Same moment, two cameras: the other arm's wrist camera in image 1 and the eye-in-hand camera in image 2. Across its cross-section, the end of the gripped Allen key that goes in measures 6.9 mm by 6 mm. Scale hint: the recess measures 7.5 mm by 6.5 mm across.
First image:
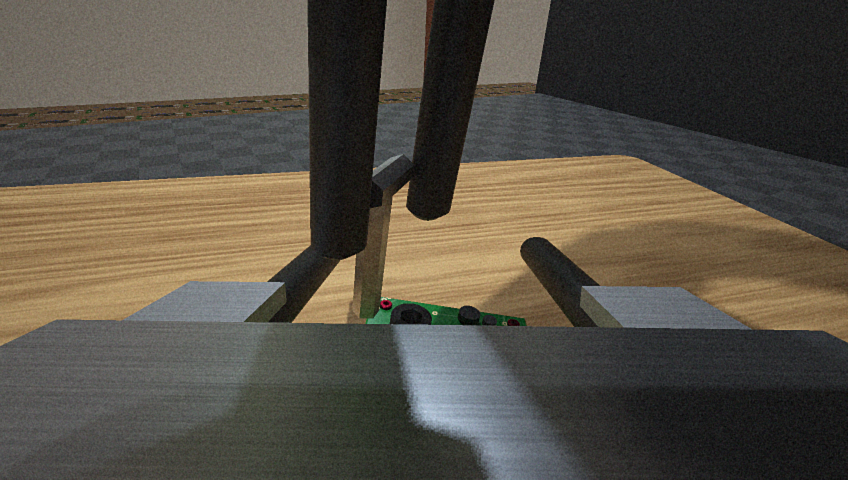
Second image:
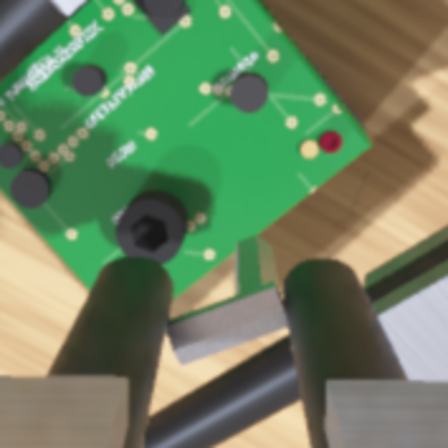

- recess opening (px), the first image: [411, 316]
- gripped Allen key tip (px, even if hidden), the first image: [365, 311]
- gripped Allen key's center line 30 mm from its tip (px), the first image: [374, 212]
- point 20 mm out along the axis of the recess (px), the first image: [421, 262]
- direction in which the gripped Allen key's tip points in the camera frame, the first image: [-0.15, 0.82, 0.55]
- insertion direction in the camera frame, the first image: [-0.15, 0.86, 0.49]
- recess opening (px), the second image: [149, 233]
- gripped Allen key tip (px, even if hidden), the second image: [253, 253]
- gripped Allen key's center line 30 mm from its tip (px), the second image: [257, 300]
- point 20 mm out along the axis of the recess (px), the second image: [133, 263]
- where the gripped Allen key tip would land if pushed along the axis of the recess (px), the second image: [255, 236]
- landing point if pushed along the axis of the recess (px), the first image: [362, 345]

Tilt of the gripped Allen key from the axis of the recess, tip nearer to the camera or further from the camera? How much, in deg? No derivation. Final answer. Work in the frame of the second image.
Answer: further, 4°

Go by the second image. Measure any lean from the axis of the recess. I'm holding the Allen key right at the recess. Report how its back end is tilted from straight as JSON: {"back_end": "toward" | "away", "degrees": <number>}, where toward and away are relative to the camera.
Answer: {"back_end": "toward", "degrees": 4}

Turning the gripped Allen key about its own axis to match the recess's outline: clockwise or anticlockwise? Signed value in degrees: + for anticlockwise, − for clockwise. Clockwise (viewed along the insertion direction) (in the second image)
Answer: 18

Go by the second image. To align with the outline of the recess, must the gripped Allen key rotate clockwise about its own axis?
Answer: no

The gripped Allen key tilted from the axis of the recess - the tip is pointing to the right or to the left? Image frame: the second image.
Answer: left

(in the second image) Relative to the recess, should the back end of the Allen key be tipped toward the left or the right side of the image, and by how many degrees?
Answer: Toward the left side, 2 degrees

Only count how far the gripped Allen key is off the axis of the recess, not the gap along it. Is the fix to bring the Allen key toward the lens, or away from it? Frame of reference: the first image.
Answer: Away from the lens, 14.6 mm.

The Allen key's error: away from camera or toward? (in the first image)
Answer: Toward the camera.

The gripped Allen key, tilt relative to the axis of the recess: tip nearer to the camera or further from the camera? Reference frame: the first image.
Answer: further

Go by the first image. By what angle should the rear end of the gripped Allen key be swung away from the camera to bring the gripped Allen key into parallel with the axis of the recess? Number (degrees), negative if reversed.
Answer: 4
